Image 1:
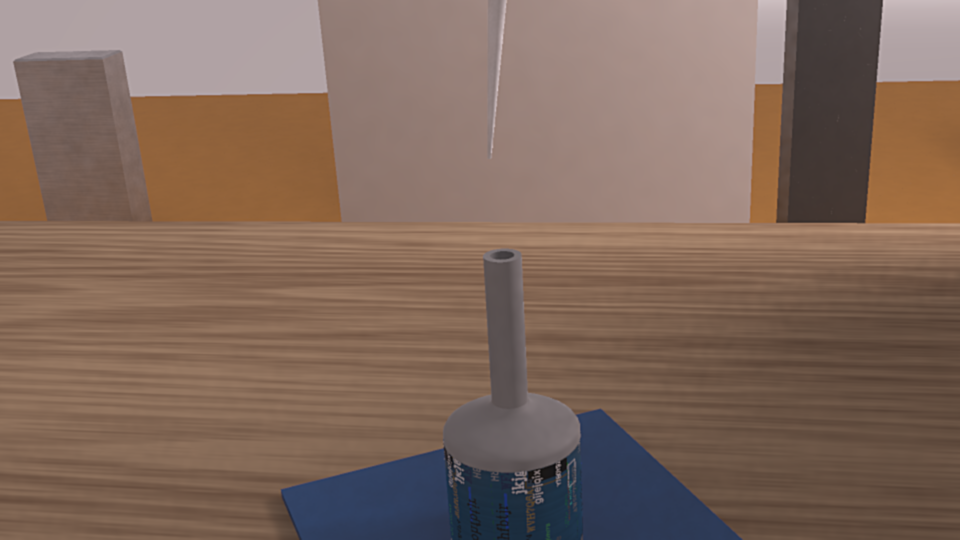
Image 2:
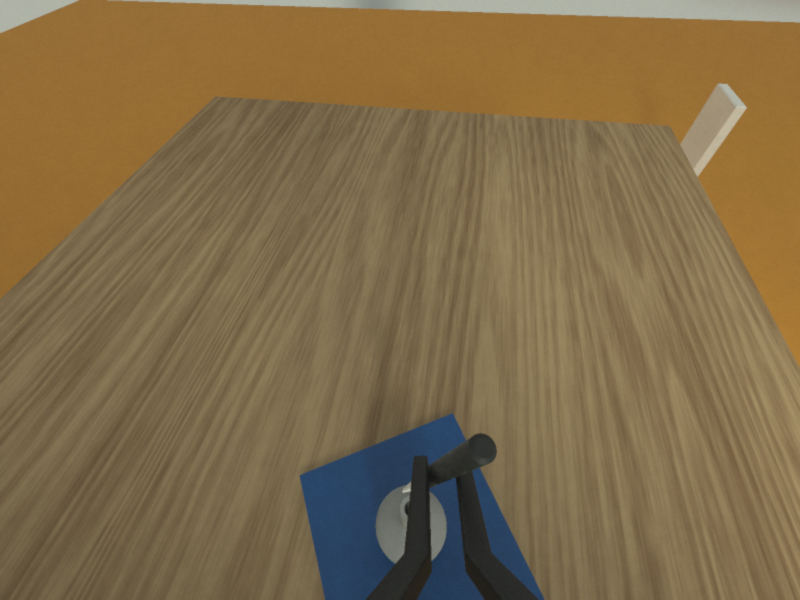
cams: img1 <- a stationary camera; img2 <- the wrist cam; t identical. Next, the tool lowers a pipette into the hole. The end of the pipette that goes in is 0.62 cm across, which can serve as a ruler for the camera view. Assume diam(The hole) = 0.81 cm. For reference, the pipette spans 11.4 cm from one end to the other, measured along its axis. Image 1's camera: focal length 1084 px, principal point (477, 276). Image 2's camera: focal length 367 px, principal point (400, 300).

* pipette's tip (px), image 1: (489, 158)
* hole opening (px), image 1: (502, 255)
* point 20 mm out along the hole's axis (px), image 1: (499, 197)
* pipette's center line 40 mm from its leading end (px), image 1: (495, 29)
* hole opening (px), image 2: (411, 508)
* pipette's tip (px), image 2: (403, 490)
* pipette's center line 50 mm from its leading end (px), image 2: (424, 479)
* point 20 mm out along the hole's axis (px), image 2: (412, 502)
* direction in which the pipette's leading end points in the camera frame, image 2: [-0.14, 0.52, 0.84]
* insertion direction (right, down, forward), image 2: [0.02, 0.61, 0.79]
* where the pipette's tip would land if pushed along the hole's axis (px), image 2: (404, 503)
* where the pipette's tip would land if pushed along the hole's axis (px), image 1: (494, 260)
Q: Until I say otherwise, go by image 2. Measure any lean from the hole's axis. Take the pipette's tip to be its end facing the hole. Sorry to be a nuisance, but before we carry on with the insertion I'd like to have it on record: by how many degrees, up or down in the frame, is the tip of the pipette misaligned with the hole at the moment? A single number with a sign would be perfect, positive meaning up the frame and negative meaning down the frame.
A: +6°
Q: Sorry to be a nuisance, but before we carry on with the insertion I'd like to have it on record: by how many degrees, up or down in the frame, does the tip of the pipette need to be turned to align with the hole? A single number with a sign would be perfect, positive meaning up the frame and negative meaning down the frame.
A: -6°
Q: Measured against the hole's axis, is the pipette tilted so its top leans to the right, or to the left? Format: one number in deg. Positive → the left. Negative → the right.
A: -9
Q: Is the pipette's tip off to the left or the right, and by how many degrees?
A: The left, 9°
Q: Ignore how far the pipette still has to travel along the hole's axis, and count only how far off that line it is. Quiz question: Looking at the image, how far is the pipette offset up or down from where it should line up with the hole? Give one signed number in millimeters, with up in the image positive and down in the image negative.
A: +3 mm
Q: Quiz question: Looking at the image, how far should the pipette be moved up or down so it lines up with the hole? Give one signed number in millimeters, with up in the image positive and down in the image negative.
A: -3 mm
